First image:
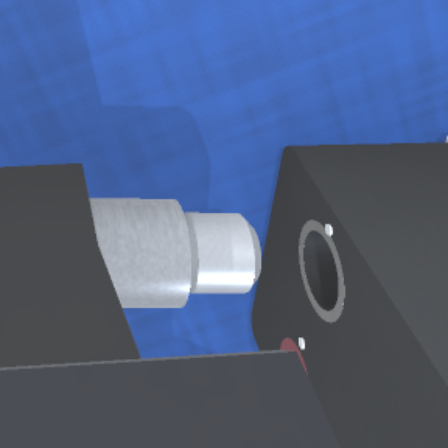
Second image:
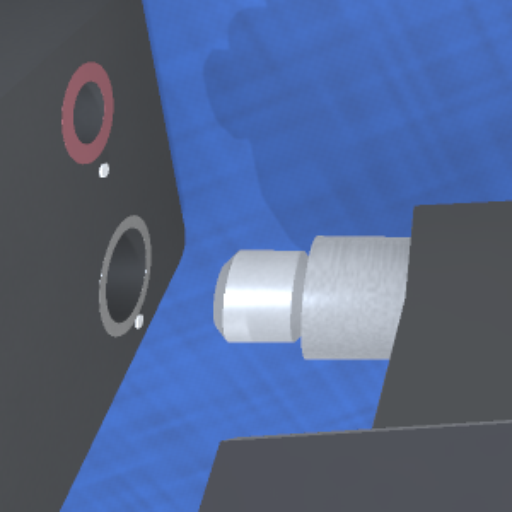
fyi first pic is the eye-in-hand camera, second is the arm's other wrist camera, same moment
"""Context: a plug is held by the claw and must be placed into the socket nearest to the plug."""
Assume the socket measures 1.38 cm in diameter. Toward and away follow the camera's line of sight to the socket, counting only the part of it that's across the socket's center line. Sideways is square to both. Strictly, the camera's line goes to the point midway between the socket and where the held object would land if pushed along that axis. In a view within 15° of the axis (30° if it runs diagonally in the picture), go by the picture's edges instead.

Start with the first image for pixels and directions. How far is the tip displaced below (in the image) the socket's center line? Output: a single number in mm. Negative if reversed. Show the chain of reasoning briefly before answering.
Tip at [250, 252], socket at [320, 269]
Gap along the axis ≈ 13.9 mm
Pushed straight in, it lands at [324, 249]
Its miss has a component of 19.9 px up in the image
Scale that way ≈ 5.93 px/mm
Offset = 19.9 / 5.93 = 3.4 mm
Answer: -3.4
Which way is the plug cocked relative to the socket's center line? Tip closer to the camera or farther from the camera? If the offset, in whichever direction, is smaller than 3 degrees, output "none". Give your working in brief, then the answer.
Tip at [250, 252]
20 mm back along its center line: [143, 251]
If it were straight, that would be at [143, 255]
The difference has a component of 0.8 px closer to the camera
At about 1.06 px/mm, that's 0.8 / 1.06 = 0.8 mm
Its back end leans asin(0.8 / 20) = 2° that way, so its tip points farther from the camera
Answer: none
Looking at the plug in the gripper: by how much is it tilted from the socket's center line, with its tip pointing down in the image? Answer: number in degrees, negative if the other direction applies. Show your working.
Tip at [250, 252]
20 mm back along its center line: [143, 251]
If it were straight, that would be at [143, 255]
The difference has a component of 3.9 px up in the image
At about 5.98 px/mm, that's 3.9 / 5.98 = 0.7 mm
Its back end leans asin(0.7 / 20) = 2° that way, so its tip points down in the image
Answer: 2
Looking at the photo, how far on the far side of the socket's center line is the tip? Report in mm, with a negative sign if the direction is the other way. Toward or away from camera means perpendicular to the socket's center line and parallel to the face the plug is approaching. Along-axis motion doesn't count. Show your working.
The first image: tip at [250, 252], socket at [320, 269]
The second image: tip at [222, 294], socket at [127, 274]
Let g be the gap along the axis, d the offset away from the first image's camera, and s the offset downward in the first image
s ≈ -3.4 mm
In the first image it looks 11.3 mm out along the axis: 0.91 g + 0.41 d + 0.01 s = 11.3
In the second image it looks 3.5 mm across the axis (down is positive): -1.0 d - 0.01 s = 3.5
Solving: g = 14.0 mm, d = -3.5 mm
Answer: -3.5
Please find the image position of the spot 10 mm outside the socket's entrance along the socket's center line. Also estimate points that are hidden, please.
[267, 271]
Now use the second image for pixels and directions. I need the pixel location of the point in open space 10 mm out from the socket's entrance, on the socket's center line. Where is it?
[193, 272]
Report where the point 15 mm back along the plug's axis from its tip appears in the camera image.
[318, 295]
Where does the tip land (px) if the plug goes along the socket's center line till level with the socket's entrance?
[132, 297]
